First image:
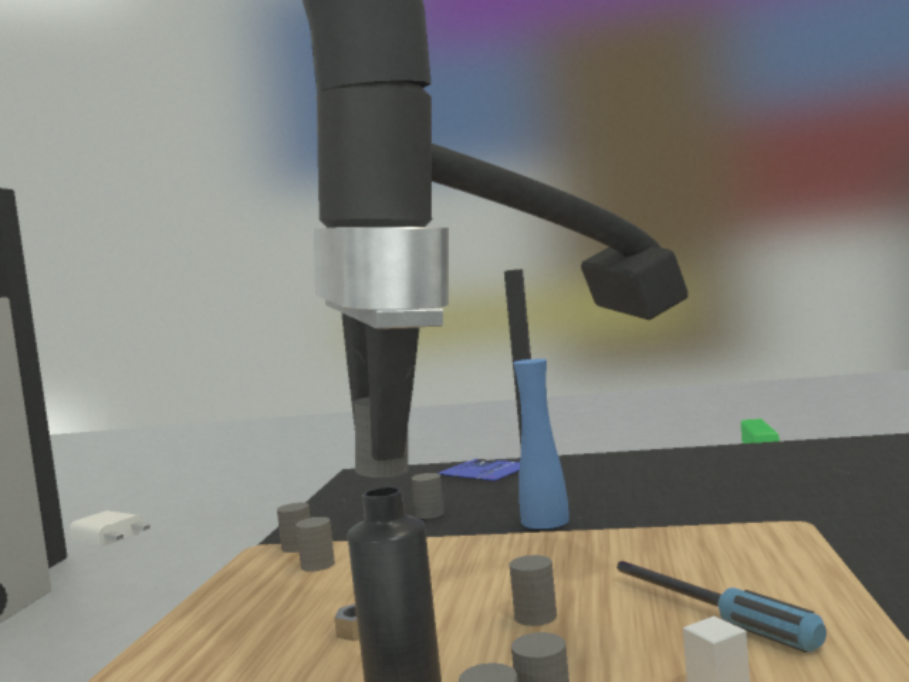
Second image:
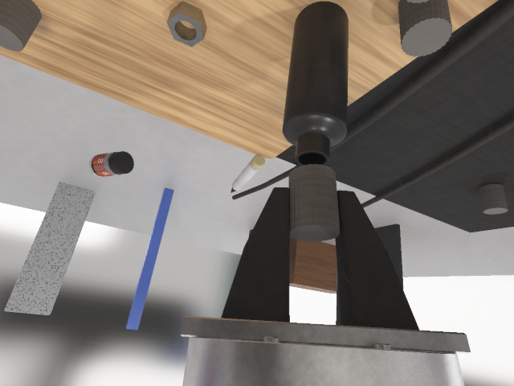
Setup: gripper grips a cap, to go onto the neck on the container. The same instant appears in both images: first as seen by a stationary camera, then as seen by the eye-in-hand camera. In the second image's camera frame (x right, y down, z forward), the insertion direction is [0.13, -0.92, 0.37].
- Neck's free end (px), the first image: (382, 492)
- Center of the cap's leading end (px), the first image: (382, 469)
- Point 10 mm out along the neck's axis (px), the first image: (379, 467)
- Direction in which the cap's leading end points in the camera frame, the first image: [0.00, 0.99, 0.13]
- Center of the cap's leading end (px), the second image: (311, 176)
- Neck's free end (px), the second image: (312, 159)
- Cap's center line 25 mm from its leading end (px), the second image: (313, 228)
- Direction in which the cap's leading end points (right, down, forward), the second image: [0.05, -0.89, 0.44]
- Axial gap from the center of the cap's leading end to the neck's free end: 8.9 mm
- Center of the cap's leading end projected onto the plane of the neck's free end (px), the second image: (312, 159)
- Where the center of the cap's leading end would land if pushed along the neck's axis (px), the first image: (384, 491)
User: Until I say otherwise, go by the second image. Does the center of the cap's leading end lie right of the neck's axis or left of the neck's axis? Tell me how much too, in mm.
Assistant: Right, 0.4 mm
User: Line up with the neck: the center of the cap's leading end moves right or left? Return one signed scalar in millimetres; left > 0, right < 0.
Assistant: 0.4
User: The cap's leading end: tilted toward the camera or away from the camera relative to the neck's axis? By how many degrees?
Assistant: Away, 4°
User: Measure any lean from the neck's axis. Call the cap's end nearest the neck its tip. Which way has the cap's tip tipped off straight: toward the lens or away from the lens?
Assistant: Away from the lens, by 4°.
